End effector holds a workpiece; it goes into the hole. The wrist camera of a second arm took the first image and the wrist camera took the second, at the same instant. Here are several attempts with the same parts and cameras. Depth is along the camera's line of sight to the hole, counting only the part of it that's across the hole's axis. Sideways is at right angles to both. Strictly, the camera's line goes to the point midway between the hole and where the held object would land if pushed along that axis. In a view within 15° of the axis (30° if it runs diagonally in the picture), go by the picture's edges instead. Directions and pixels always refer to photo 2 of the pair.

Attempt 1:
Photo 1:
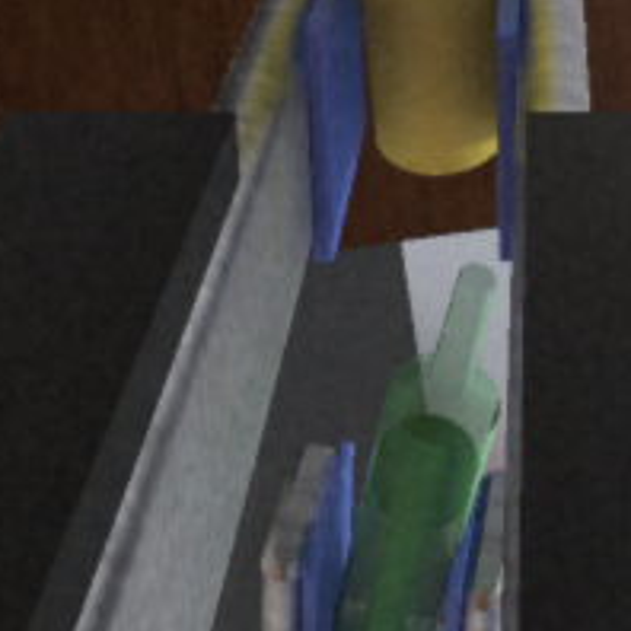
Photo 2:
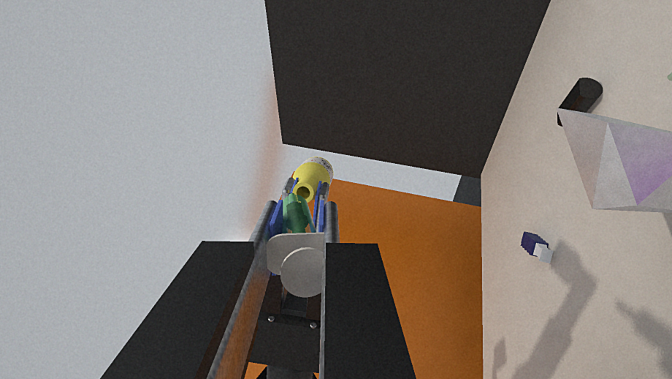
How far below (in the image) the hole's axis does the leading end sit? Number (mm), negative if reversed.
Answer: -4.0
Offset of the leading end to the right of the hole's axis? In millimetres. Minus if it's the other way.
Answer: -2.0
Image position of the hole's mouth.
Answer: [303, 193]
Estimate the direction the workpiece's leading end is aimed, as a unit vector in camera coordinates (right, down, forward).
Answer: [-0.14, -0.24, 0.96]

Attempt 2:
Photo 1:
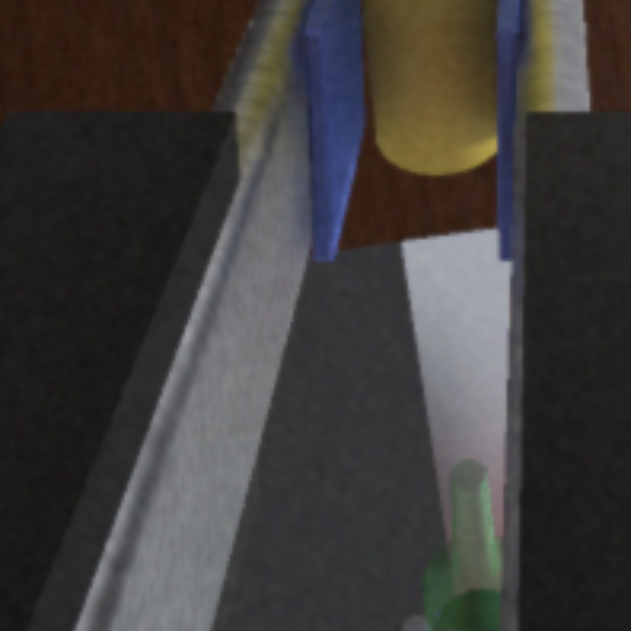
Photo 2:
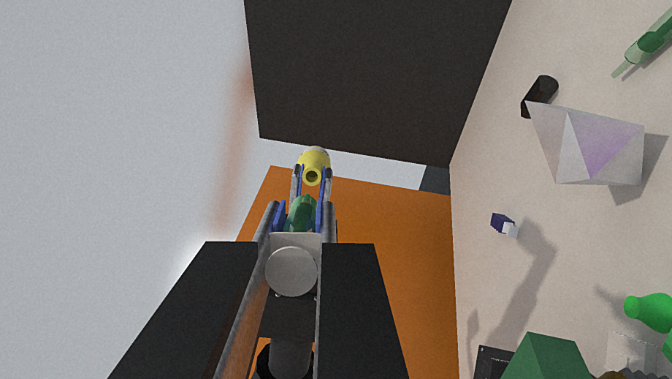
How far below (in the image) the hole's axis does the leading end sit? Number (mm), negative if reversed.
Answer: 1.0
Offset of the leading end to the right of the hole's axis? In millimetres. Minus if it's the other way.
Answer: -0.2
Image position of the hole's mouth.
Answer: [311, 176]
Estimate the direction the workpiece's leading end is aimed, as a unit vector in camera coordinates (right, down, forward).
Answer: [0.01, -0.23, 0.97]

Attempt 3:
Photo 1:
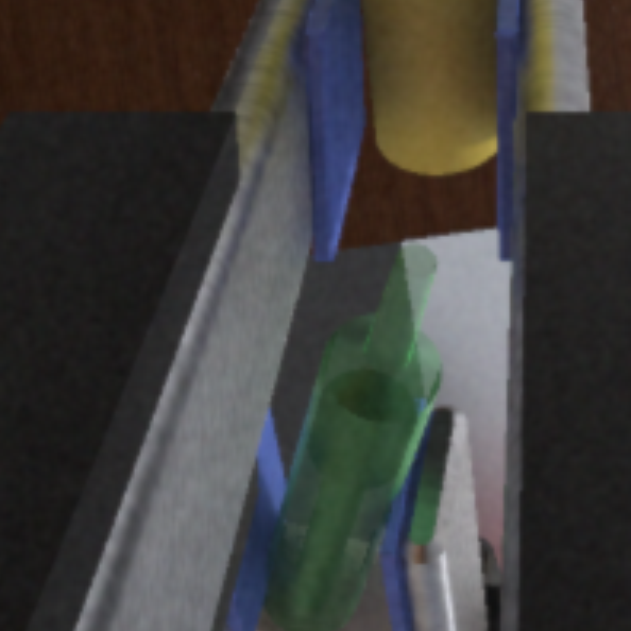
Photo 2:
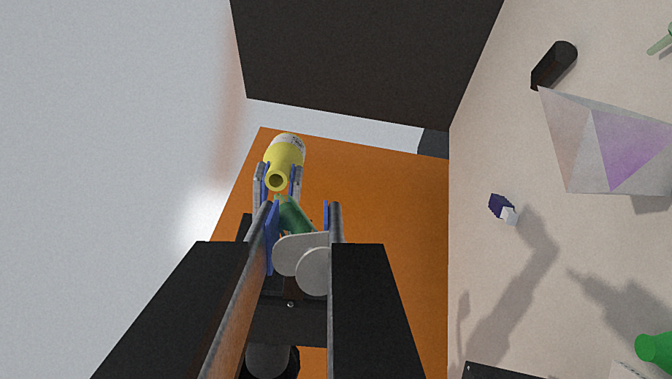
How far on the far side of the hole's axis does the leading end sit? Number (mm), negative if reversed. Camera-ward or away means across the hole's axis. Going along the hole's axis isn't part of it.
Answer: 2.8
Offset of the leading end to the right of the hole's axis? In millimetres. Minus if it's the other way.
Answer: 4.2
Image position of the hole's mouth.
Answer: [275, 180]
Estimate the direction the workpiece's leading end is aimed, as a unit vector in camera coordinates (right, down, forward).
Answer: [-0.28, -0.24, 0.93]

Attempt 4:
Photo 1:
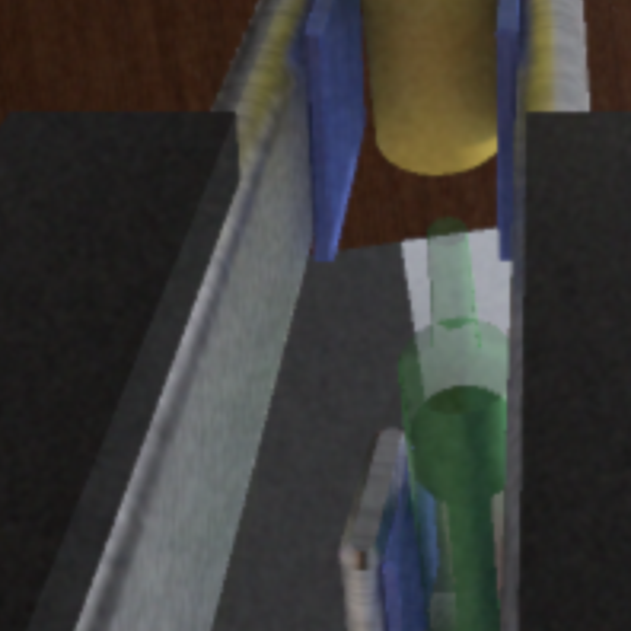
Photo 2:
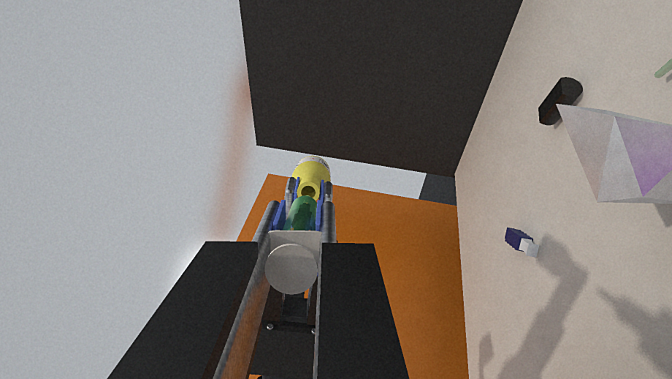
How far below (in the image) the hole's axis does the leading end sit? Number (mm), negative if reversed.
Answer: 0.4
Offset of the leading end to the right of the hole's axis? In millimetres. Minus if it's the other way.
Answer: 0.2
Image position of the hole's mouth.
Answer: [308, 192]
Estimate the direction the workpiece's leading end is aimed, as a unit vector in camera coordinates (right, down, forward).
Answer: [0.00, -0.22, 0.98]
